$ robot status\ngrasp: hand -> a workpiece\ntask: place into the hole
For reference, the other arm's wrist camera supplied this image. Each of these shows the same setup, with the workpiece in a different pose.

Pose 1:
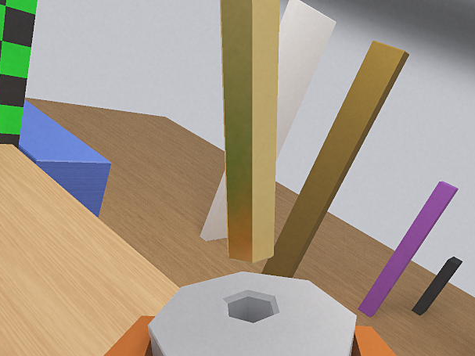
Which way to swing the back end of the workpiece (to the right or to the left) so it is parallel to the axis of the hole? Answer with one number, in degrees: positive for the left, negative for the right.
0
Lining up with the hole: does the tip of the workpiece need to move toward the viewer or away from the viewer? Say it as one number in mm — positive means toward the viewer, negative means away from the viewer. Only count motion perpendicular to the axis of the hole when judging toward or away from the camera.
0.0

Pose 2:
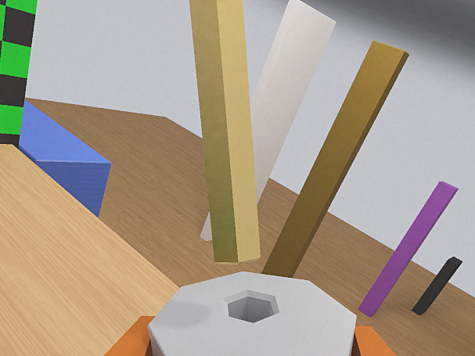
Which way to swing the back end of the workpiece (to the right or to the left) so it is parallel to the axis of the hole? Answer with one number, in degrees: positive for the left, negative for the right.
-4
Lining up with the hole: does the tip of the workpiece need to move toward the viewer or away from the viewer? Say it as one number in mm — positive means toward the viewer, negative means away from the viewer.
-3.1

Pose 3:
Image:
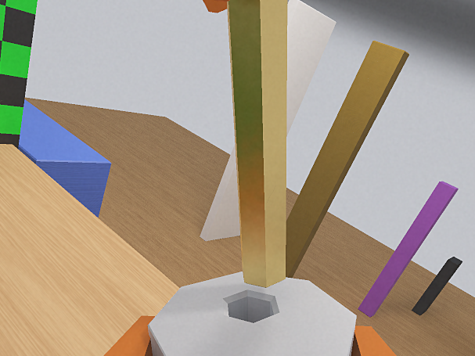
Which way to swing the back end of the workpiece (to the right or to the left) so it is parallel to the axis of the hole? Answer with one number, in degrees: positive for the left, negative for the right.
-2
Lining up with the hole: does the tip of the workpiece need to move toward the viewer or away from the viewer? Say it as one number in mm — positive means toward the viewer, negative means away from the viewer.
4.5

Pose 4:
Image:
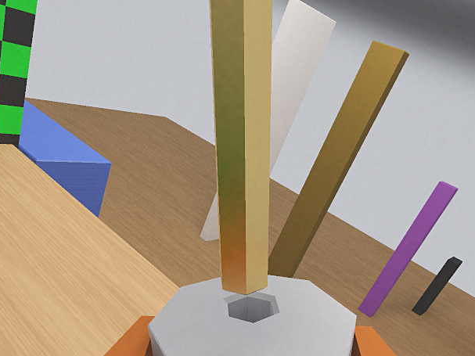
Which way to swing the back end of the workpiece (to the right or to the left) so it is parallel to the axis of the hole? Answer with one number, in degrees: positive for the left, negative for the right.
0
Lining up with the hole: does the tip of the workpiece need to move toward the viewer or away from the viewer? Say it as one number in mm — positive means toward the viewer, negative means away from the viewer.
-3.9

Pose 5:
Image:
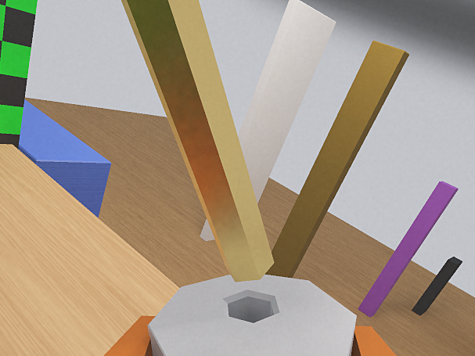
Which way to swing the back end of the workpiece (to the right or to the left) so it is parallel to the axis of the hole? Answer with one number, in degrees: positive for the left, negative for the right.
-14
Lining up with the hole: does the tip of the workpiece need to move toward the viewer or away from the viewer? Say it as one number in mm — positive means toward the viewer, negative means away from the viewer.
0.2

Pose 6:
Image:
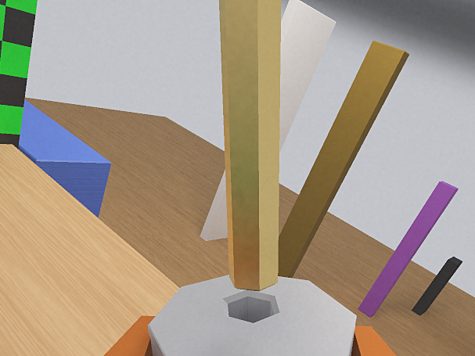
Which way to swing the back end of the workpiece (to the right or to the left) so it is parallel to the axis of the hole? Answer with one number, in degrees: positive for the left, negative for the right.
-1
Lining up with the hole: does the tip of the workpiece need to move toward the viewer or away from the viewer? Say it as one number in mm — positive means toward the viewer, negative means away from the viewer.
-2.2

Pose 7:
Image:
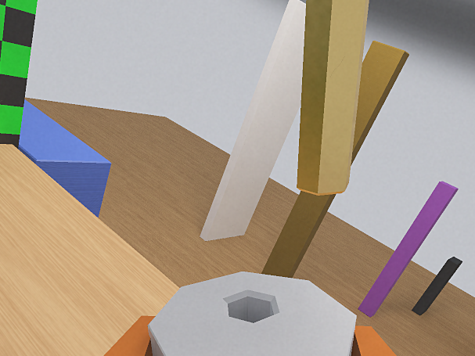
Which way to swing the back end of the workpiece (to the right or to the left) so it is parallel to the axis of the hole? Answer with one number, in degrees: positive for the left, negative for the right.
0
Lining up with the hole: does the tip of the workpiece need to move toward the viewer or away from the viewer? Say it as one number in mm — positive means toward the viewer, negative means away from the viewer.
3.6

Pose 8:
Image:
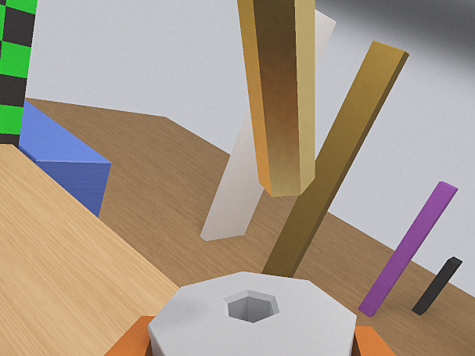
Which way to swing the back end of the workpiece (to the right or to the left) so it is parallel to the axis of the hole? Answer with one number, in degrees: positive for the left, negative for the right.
-5
